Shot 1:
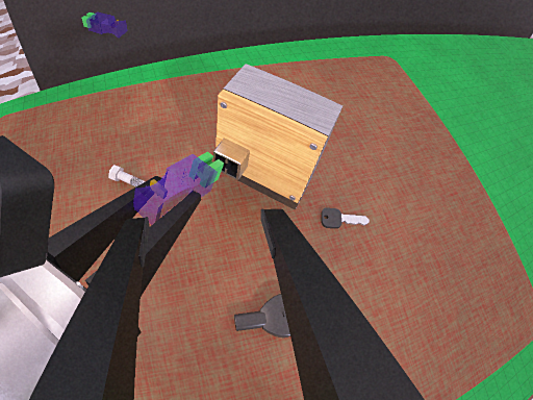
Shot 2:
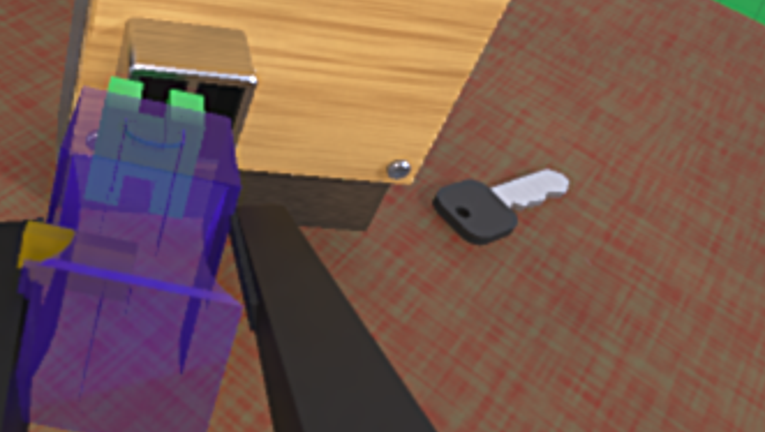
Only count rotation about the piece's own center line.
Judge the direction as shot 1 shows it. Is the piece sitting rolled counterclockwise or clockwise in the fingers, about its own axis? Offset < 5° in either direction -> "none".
Clockwise
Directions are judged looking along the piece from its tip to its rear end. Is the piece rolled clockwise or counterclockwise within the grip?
Counterclockwise
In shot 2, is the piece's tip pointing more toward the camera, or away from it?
Away
